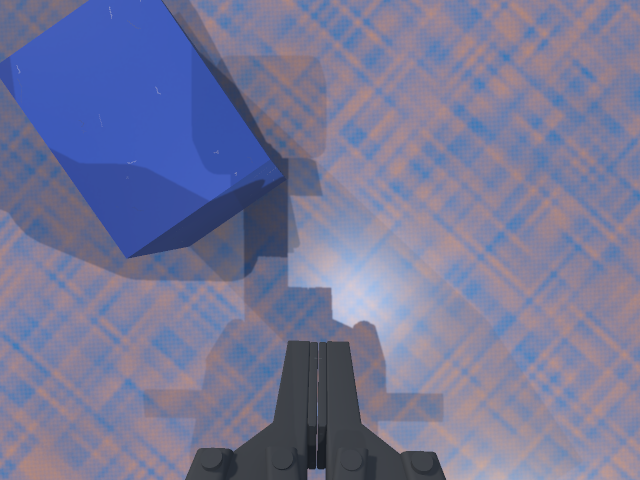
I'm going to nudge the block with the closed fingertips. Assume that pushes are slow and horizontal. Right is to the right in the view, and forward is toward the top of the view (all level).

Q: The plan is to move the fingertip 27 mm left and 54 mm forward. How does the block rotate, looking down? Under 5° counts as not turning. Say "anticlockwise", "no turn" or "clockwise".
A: anticlockwise
